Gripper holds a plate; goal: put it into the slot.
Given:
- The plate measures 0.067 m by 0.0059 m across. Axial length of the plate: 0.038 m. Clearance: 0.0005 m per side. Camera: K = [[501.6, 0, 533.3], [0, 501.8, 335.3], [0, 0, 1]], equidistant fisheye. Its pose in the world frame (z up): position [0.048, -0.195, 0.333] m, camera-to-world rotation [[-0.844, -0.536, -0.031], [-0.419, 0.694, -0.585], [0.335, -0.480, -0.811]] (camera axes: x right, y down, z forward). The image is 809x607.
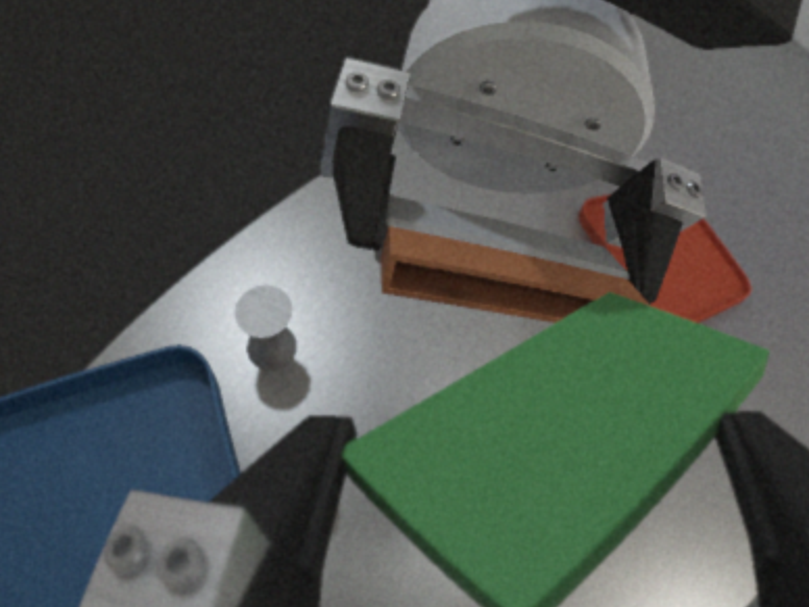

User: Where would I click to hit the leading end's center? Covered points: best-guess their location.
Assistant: (499, 368)

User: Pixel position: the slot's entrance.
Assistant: (529, 300)

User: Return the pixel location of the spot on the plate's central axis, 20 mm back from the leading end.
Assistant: (585, 414)

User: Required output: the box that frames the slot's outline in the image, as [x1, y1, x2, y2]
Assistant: [389, 261, 645, 331]

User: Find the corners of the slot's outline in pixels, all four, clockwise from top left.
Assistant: (395, 261), (645, 311), (635, 331), (389, 288)

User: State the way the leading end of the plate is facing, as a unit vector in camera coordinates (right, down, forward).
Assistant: [-0.73, -0.33, 0.60]

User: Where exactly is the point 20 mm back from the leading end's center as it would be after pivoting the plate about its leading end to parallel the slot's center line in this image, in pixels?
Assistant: (529, 448)

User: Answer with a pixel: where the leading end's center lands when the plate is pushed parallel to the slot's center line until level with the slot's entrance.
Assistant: (470, 286)

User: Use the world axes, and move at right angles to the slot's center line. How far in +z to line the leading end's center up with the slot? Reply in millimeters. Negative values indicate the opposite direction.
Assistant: -2

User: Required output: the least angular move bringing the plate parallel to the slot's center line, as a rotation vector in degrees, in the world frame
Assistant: [-18, 4, -25]

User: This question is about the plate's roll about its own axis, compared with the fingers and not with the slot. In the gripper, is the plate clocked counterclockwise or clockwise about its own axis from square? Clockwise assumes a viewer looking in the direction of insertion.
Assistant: Counterclockwise

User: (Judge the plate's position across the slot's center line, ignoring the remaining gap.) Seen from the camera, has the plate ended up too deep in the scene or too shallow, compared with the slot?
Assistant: Too shallow

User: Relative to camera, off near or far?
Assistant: Near

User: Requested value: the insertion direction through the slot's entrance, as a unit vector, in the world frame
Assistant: [0.51, -0.73, -0.46]

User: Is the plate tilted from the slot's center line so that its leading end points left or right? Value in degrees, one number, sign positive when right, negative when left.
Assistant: -31

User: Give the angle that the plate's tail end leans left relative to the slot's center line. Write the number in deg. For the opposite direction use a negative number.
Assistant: -31

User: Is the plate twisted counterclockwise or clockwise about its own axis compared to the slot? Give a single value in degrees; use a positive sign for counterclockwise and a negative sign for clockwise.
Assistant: 21

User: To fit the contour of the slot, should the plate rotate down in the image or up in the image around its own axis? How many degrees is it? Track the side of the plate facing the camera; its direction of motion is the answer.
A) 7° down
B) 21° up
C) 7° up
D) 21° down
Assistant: B
